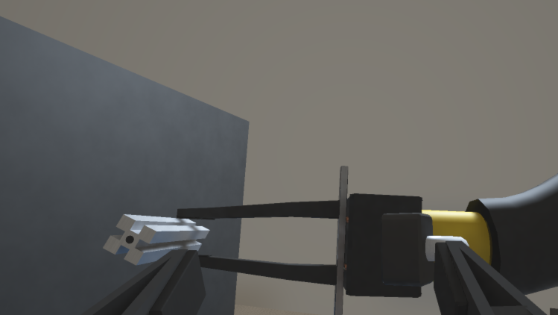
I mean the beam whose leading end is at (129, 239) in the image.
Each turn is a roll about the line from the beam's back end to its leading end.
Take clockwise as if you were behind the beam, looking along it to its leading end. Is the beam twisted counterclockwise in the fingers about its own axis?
yes
